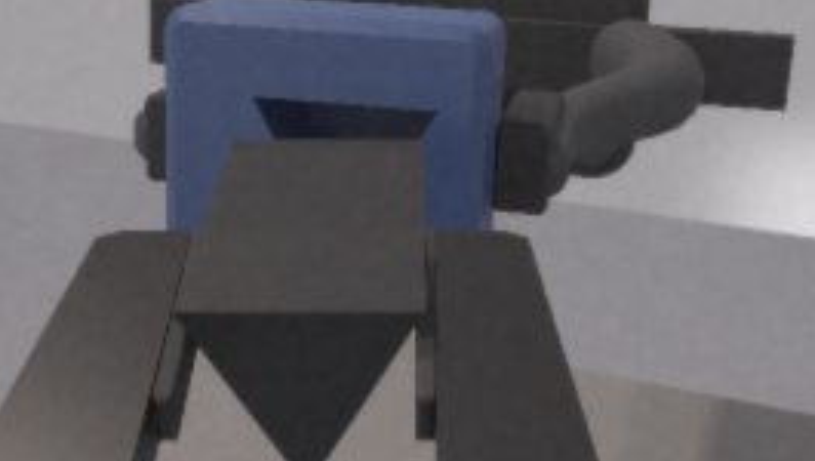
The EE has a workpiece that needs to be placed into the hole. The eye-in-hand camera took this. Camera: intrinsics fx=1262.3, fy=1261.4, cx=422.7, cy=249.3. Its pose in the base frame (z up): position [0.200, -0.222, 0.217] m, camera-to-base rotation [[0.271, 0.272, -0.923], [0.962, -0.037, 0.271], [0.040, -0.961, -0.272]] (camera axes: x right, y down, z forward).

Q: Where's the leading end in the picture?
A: x=330, y=189
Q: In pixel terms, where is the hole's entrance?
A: x=342, y=157
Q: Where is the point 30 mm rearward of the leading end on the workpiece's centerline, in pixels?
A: x=302, y=364
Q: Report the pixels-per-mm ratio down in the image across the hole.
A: 9.6
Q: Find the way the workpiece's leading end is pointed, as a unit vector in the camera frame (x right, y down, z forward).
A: [0.00, -0.45, 0.89]
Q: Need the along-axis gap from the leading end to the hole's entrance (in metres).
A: 0.0131 m
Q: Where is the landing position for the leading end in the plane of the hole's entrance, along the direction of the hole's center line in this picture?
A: x=360, y=160
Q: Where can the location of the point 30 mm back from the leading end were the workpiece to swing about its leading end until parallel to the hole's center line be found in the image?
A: x=231, y=287
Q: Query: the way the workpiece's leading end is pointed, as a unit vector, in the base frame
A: [-0.95, 0.26, 0.19]
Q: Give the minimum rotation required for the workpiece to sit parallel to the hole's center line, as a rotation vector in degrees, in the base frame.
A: [-5, -10, -10]
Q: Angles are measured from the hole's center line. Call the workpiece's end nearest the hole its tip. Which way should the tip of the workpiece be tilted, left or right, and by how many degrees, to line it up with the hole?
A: Right, 9 degrees
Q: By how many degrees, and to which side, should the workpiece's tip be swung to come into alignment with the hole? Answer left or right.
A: 9 degrees, right
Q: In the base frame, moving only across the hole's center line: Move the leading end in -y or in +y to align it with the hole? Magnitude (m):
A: -y, 0.0017 m
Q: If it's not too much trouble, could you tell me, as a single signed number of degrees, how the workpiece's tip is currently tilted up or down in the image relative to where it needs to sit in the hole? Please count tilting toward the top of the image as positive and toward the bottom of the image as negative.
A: +11°
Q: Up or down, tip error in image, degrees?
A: Up 11°
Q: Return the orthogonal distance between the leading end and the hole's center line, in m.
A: 0.0019 m
